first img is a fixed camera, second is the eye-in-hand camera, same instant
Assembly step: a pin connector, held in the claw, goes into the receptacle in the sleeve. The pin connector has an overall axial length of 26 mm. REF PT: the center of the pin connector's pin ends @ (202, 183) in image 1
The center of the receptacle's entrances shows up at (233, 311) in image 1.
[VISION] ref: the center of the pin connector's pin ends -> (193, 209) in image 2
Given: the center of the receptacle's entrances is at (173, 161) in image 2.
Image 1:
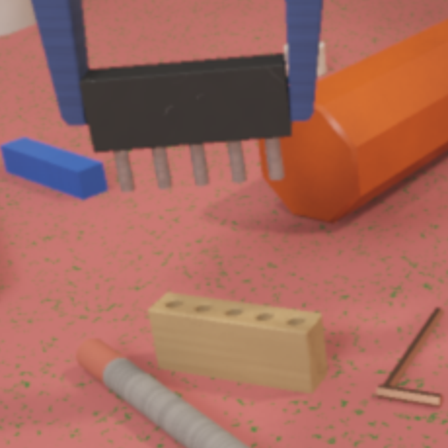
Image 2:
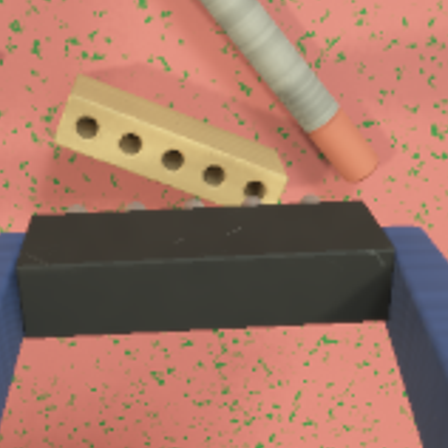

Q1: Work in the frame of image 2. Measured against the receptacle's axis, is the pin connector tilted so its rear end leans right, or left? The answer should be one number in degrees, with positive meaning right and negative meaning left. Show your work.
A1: Leading end at (193, 209)
20 mm back along its center line: (204, 273)
If it were straight, that would be at (202, 274)
The difference has a component of 1.8 px right
At about 8.66 px/mm, that's 1.8 / 8.66 = 0.2 mm
Its rear end leans asin(0.2 / 20) = 1° that way, so its leading end points left
So: 1
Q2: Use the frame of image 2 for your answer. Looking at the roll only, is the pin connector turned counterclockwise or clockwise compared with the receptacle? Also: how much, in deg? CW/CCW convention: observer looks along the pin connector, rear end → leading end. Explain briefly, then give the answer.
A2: Across its leading end, its midline runs from (66, 215) to (320, 204)
Matched to the receptacle, that would run from (72, 165) to (307, 251)
So it's rolled about 24° counterclockwise
So: counterclockwise, 24 degrees
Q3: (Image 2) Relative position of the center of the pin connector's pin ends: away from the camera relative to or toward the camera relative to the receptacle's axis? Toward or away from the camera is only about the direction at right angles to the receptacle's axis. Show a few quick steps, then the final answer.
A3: Image 2: leading end at (193, 209), receptacle at (173, 161)
Image 1: leading end at (202, 183), receptacle at (233, 311)
Let g be the gap along the axis, d the offset away from image 2's camera, and s the offset to the right in image 2
s ≈ 2.4 mm
In image 2 it looks 6.8 mm out along the axis: 0.32 g + 0.95 d - 0.02 s = 6.8
In image 1 it looks 27.9 mm out along the axis: 0.88 g + 0.47 d + 0.03 s = 27.9
Solving: g = 33.9 mm, d = -4.2 mm
So: toward
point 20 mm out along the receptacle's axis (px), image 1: (222, 233)
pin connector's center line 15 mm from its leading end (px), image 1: (191, 116)
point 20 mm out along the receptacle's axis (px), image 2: (176, 202)
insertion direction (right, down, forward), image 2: [-0.04, -0.42, 0.90]
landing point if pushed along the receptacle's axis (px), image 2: (184, 138)
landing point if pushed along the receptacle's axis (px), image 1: (223, 320)
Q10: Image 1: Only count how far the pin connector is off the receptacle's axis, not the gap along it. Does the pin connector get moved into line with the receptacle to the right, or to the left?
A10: right
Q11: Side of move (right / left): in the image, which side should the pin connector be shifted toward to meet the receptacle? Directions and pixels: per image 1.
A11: Right
